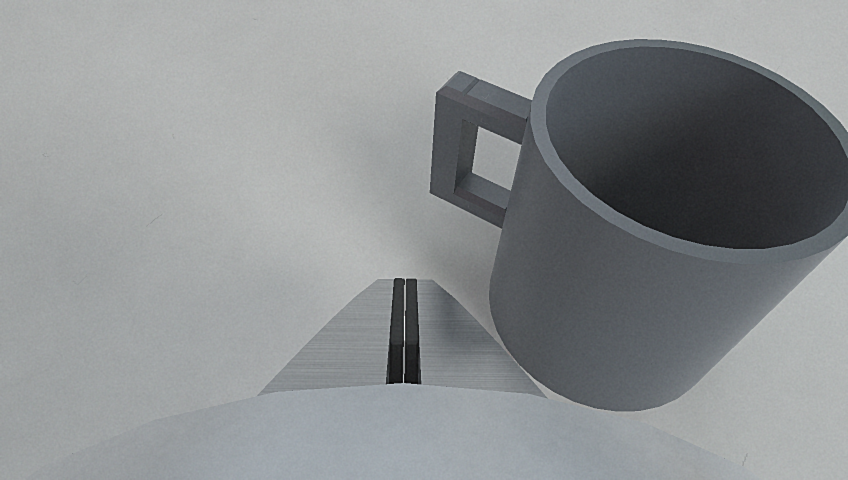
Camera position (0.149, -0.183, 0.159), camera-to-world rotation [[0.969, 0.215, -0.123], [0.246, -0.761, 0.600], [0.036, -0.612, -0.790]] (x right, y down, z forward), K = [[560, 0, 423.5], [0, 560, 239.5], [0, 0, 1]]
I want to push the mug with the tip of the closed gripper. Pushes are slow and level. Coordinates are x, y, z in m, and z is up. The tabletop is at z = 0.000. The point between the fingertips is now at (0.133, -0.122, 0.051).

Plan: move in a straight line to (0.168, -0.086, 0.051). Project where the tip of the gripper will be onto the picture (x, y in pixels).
(575, 225)

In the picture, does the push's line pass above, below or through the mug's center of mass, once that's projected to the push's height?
Through it

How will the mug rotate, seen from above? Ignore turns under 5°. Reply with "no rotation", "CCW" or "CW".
no rotation

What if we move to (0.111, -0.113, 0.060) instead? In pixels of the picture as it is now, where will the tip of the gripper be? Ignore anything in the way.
(321, 238)

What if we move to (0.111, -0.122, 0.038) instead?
(319, 320)

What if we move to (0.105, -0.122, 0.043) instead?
(290, 303)

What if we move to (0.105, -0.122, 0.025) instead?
(300, 338)

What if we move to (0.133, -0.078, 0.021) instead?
(441, 243)
